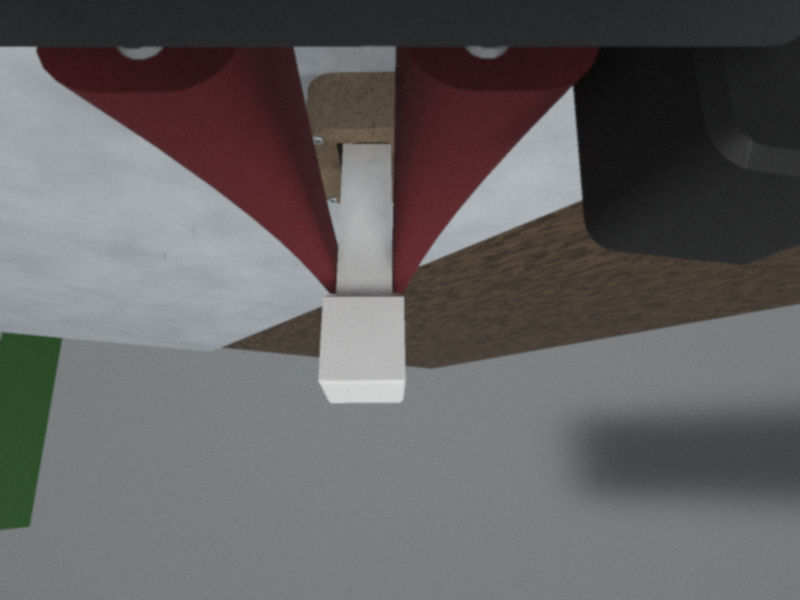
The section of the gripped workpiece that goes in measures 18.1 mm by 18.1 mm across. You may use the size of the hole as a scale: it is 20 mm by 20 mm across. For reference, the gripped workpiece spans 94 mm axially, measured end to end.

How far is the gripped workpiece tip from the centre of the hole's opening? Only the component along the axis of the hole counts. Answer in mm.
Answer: 1.6 mm

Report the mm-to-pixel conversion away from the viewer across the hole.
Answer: 1.4

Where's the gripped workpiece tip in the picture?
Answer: (368, 160)

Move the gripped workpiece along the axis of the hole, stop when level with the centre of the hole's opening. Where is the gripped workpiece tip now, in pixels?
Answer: (368, 156)

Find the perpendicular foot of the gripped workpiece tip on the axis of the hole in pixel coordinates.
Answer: (364, 161)

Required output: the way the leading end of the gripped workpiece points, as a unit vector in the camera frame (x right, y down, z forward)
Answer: [-0.01, -0.91, 0.42]

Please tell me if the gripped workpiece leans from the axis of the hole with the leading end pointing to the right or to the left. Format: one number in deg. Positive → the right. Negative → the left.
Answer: 1

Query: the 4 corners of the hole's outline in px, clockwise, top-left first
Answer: (336, 143), (389, 142), (389, 170), (341, 171)

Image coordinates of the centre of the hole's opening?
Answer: (364, 157)

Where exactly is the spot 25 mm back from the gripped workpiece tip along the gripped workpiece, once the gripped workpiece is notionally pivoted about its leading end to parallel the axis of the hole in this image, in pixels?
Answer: (368, 217)

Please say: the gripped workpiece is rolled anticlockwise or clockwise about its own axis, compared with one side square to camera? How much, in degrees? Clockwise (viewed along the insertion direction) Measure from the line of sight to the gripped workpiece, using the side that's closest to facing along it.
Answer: 3 deg anticlockwise

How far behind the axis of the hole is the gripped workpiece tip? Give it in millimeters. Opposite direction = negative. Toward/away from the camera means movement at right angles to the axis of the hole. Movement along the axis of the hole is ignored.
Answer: -0.8

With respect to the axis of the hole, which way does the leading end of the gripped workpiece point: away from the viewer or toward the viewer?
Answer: Away

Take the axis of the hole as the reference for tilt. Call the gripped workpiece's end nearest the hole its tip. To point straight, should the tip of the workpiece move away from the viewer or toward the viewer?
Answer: toward

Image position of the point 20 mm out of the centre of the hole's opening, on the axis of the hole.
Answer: (364, 202)

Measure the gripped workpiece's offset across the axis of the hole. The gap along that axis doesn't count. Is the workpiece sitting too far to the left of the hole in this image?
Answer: No

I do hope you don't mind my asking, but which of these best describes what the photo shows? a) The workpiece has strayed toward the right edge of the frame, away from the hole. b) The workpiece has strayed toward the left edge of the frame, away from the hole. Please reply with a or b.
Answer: a

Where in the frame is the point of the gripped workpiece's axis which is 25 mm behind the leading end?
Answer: (367, 212)
